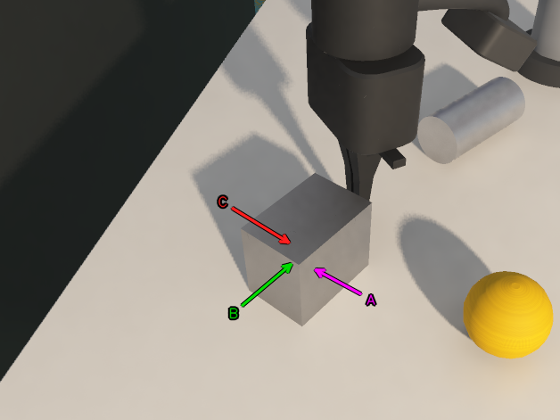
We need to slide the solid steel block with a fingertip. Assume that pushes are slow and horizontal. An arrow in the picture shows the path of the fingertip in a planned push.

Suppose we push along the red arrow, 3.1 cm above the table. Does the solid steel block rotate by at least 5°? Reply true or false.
true
